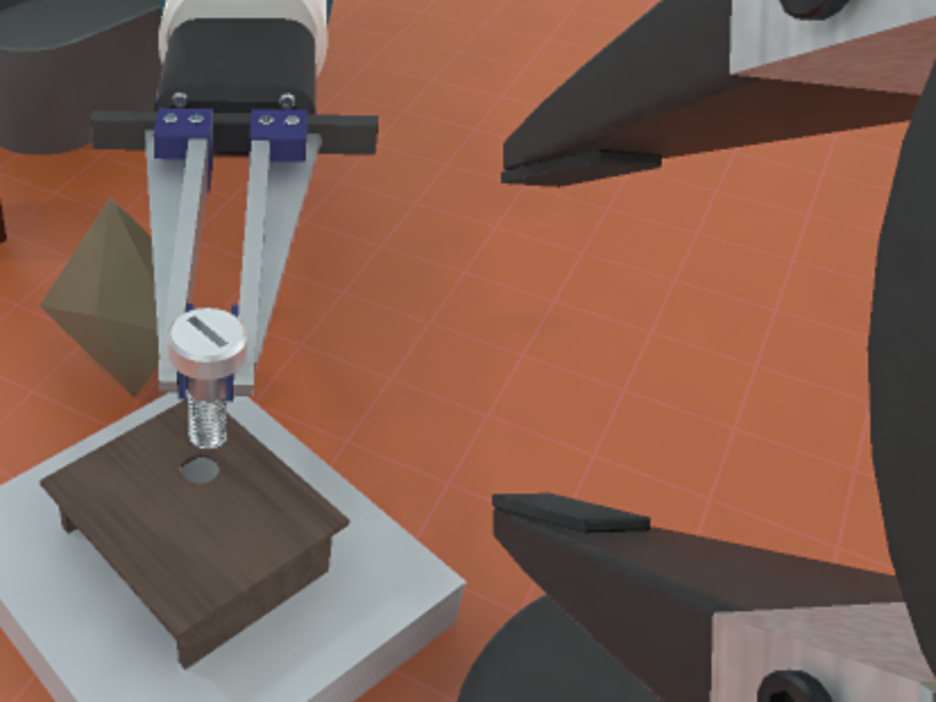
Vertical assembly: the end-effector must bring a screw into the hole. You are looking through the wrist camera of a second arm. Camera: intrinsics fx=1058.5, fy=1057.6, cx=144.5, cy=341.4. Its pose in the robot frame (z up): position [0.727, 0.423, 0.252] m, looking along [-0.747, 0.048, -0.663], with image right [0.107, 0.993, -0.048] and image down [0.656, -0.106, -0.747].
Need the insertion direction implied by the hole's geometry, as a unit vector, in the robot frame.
[0.00, 0.00, -1.00]

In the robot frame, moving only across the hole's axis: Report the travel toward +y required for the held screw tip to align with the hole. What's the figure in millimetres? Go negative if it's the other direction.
-2

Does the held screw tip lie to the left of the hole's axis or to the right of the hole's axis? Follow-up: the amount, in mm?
2 mm right
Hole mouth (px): [199, 466]
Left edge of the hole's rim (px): [180, 466]
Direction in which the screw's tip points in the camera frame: [0.04, 0.74, 0.67]
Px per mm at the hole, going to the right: 3.8
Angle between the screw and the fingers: 90 degrees

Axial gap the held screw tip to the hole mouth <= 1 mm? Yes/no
No
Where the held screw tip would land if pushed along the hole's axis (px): [208, 465]
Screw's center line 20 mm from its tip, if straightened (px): [207, 380]
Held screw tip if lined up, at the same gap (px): [199, 436]
